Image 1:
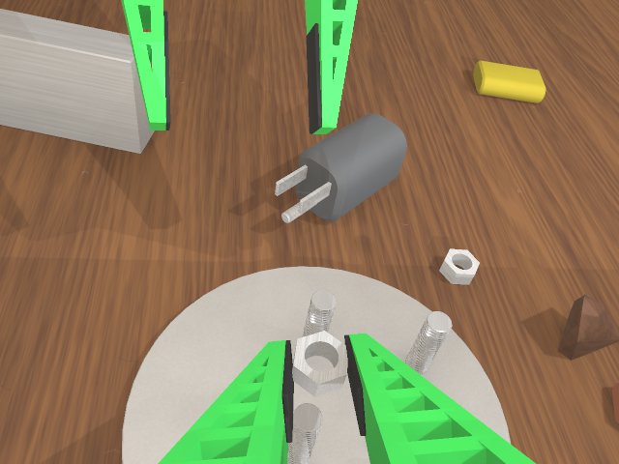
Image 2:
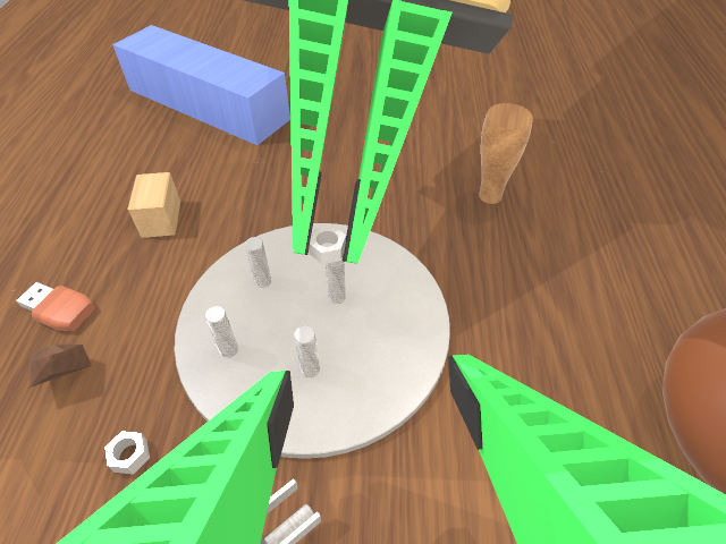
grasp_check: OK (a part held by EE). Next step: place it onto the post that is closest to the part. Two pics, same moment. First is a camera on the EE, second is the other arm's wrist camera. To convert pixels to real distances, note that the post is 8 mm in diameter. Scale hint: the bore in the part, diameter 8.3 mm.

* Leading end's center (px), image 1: (317, 370)
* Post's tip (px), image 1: (308, 416)
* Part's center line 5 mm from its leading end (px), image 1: (320, 360)
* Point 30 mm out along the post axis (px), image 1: (326, 356)
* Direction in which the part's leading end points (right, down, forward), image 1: [-0.12, 0.68, 0.73]
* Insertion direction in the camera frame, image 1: [-0.13, 0.68, 0.72]
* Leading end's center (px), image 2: (327, 250)
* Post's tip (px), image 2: (334, 259)
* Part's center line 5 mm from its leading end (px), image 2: (327, 242)
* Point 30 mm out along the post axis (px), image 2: (330, 205)
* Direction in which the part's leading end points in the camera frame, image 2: [-0.01, 0.65, 0.76]
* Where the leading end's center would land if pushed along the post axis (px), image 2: (329, 271)
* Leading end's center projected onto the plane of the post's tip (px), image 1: (311, 393)
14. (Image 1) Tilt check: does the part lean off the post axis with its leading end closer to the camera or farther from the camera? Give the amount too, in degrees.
0°
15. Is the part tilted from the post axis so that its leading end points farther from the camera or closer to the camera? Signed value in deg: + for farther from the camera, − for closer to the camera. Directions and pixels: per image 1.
0
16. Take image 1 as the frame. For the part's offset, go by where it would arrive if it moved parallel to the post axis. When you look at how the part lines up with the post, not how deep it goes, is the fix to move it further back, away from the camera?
No
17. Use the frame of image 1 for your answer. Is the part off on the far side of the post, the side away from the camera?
Yes
